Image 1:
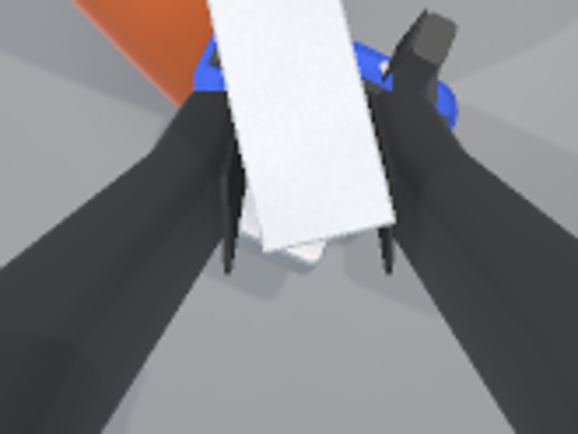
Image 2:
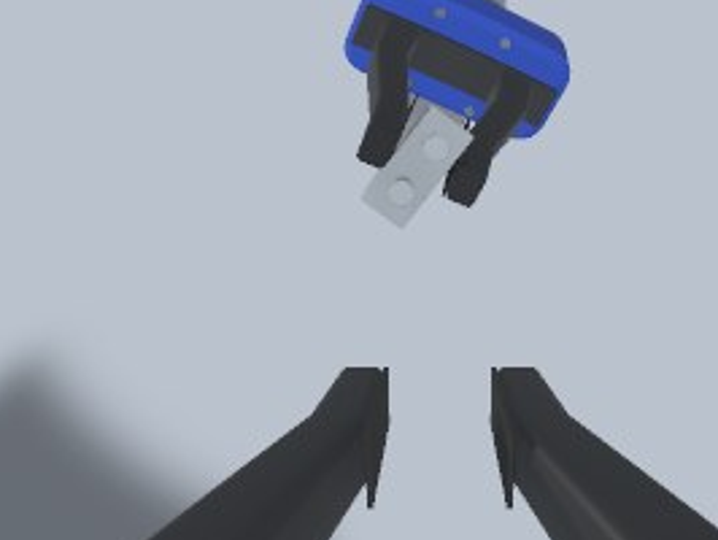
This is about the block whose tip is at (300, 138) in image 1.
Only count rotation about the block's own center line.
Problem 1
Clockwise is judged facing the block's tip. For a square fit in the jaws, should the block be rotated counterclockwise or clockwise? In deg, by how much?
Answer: 13° counterclockwise
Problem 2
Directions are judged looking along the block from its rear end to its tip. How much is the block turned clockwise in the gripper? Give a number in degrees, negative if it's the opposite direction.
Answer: -13
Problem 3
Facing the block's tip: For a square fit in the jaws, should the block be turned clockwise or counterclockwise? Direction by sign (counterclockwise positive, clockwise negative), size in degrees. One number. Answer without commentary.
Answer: 13
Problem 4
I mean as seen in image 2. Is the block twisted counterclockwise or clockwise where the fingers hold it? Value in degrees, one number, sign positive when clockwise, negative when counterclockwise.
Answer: 13
